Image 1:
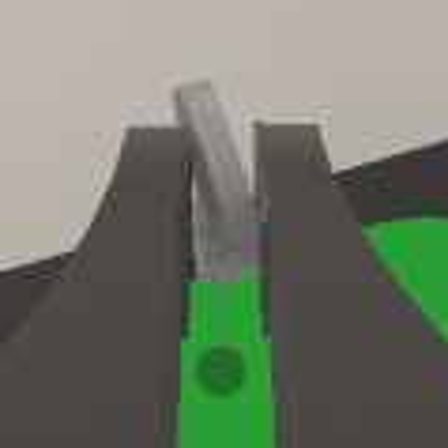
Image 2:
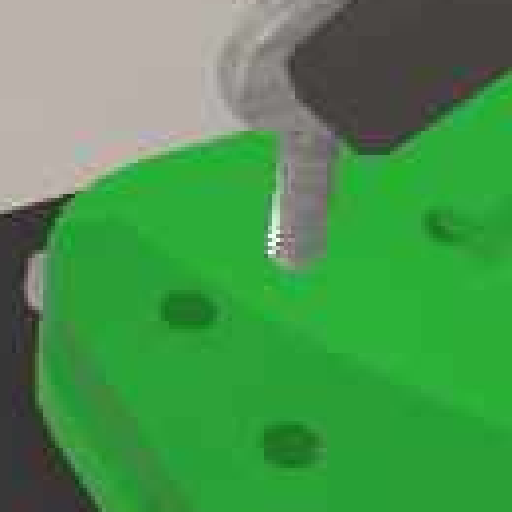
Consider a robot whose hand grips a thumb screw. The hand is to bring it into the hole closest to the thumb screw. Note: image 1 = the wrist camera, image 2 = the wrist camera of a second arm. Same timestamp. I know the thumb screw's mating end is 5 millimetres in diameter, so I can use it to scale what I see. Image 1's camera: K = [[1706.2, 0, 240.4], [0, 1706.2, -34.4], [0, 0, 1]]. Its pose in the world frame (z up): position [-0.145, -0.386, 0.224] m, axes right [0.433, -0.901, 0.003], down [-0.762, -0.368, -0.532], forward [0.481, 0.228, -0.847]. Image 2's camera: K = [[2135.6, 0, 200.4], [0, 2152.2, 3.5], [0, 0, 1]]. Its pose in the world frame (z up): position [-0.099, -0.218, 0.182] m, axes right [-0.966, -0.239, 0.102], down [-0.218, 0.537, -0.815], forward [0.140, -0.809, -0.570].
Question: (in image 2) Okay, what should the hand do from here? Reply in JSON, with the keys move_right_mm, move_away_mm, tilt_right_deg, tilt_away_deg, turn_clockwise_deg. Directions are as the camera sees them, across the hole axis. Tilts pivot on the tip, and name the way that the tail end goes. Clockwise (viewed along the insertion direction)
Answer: {"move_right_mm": 2.6, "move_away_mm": 1.1, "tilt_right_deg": 0, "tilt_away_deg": 0, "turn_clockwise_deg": 0}
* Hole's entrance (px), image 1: (221, 371)
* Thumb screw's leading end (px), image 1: (219, 265)
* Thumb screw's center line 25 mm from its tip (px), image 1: (217, 156)
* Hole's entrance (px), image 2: (290, 444)
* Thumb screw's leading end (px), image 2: (293, 250)
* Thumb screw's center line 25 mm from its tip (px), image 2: (332, 9)
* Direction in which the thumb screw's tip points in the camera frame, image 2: [-0.10, 0.81, 0.57]
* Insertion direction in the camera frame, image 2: [-0.10, 0.82, 0.57]
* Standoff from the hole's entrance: 0.024 m
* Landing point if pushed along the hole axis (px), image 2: (260, 448)
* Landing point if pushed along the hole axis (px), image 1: (220, 346)
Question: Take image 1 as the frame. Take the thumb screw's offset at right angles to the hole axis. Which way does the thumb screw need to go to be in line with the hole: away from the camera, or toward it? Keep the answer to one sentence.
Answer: It needs to go toward the camera.
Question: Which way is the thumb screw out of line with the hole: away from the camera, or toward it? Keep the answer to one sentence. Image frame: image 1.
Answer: It is out of line away from the camera.
